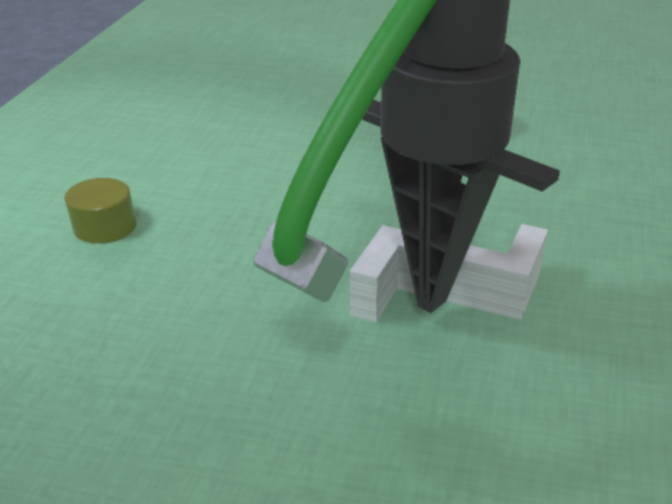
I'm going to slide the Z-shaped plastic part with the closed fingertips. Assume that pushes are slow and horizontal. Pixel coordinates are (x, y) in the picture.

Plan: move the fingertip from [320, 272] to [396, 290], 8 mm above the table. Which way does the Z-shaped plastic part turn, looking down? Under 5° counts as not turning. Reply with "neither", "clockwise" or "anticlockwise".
anticlockwise
